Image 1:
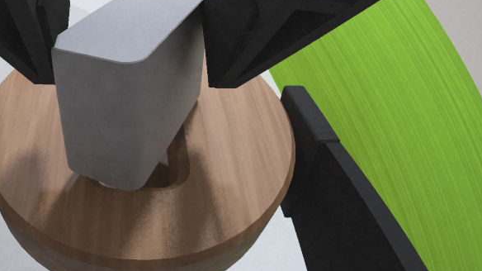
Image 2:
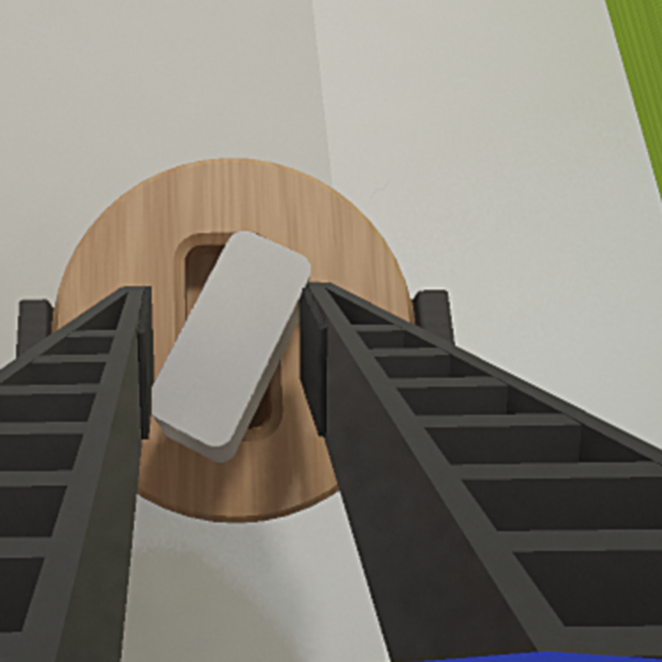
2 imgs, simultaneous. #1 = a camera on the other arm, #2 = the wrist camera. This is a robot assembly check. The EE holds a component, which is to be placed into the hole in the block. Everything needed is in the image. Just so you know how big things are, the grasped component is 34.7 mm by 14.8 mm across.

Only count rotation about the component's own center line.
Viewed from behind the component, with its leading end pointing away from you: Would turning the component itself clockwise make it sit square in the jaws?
no
